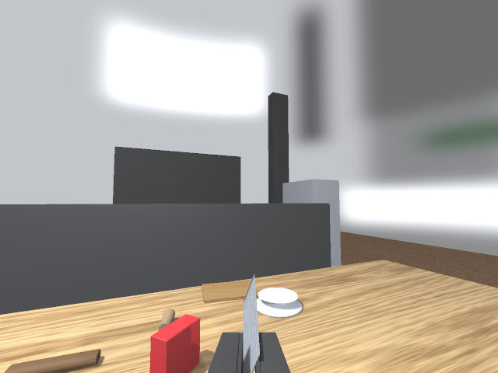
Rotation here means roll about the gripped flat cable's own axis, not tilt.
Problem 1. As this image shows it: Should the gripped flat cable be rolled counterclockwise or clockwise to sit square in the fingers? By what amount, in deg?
21.1° counterclockwise
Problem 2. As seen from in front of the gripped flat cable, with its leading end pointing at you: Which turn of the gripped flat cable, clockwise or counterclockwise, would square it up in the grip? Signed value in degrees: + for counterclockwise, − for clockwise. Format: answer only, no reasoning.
-21.1
